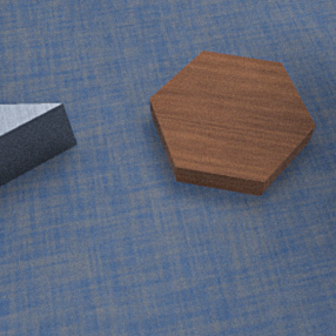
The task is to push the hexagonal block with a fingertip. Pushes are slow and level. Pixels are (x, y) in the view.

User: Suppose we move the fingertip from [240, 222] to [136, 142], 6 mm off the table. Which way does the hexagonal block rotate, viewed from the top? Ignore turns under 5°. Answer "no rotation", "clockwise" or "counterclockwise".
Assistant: clockwise

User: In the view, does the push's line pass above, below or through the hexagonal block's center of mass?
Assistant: Below it

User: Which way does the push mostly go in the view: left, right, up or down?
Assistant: left
